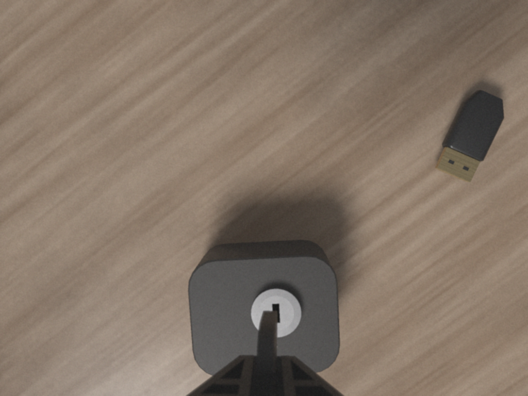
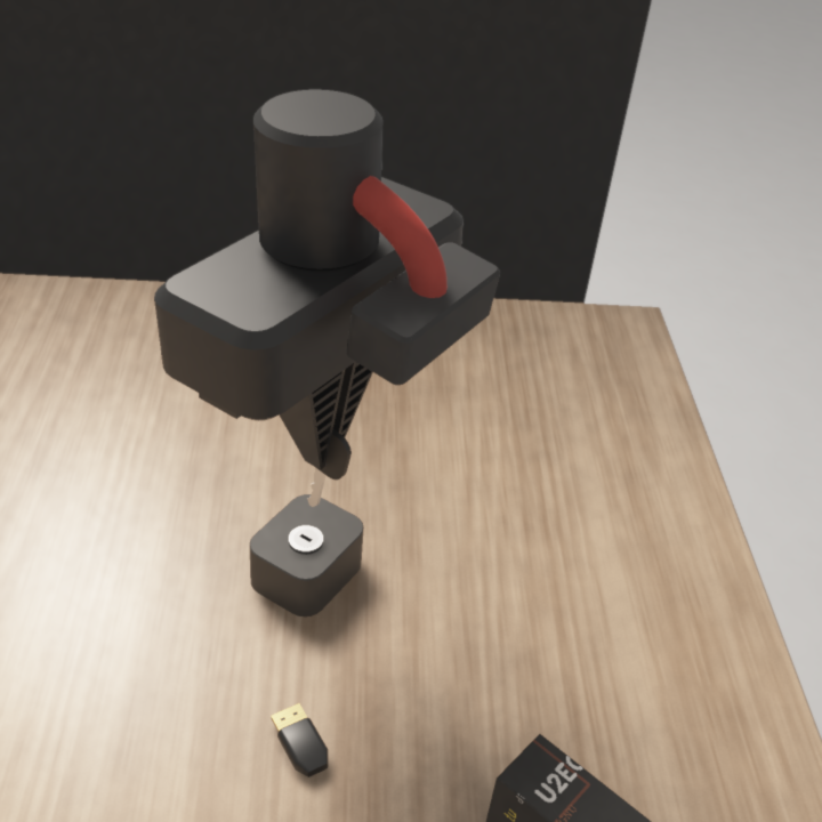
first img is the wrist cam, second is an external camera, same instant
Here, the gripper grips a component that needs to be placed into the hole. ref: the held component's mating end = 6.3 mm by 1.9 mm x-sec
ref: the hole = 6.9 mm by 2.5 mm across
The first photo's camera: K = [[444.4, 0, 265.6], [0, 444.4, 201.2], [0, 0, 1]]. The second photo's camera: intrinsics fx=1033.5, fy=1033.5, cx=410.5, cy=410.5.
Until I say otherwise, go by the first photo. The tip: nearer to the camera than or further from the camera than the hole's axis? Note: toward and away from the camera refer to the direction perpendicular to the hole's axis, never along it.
Nearer

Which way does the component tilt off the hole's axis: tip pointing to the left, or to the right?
Right

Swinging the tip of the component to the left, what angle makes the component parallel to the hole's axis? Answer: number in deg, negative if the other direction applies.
+2

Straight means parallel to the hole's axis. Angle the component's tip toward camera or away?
toward

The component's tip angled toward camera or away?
away

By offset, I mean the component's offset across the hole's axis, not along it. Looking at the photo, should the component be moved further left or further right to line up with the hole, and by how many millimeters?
Further right, 0.6 mm

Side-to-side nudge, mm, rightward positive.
0.6 mm
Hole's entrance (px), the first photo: (276, 313)
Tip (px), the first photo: (274, 334)
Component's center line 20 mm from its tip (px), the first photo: (271, 354)
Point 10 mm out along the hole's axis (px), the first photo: (276, 324)
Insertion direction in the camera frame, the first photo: [0.02, -0.10, 0.99]
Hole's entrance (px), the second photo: (306, 538)
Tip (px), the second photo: (312, 504)
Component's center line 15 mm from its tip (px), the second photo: (317, 484)
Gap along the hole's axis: 24.7 mm
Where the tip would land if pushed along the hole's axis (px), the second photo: (311, 540)
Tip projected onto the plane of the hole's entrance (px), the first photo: (274, 305)

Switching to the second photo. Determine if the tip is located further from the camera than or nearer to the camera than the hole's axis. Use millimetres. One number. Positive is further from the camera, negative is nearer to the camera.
-1.3

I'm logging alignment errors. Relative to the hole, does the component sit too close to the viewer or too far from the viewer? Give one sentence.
It sits too close to the viewer.

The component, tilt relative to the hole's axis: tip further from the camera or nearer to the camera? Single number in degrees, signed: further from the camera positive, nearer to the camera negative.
+4
